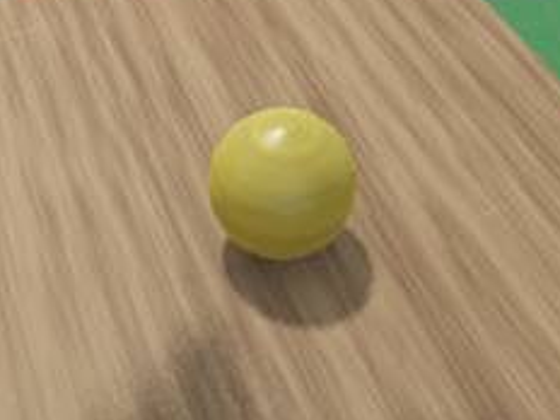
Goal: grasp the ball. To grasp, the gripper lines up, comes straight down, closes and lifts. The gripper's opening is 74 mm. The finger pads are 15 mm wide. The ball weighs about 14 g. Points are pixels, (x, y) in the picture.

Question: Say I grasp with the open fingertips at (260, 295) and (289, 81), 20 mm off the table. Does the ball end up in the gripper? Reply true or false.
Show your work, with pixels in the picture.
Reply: Way in: clear.
The fingers overlap it by 16 mm from their tips.
Width at the pads: 34 mm
Once gripped, the pads press on it about 10° from head-on.
Weight: about 14 g
Center of mass: (282, 184), 1 mm horizontally from the middle of where it's gripped
The pads can hold that.
Answer: true
